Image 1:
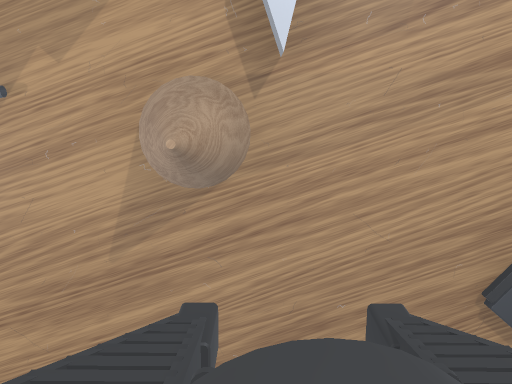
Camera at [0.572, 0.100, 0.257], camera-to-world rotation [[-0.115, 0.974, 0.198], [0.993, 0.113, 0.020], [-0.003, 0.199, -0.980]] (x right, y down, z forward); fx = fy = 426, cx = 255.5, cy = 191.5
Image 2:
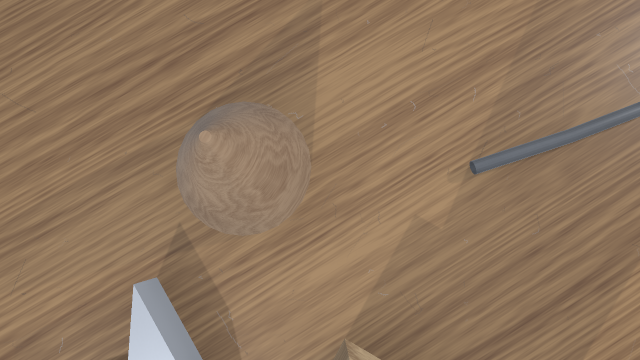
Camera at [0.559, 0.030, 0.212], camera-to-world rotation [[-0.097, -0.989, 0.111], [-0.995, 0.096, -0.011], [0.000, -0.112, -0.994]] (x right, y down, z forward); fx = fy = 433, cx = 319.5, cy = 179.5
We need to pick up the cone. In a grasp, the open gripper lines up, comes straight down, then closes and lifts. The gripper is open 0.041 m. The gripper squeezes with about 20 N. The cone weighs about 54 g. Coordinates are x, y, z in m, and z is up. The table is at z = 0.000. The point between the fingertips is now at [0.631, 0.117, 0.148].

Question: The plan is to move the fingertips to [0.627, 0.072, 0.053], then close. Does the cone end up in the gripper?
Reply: No

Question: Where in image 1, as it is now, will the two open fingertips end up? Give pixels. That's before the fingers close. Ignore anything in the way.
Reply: [145, 211] and [228, 212]

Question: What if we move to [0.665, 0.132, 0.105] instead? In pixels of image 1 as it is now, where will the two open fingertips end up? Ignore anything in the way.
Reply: [257, 352] and [361, 352]
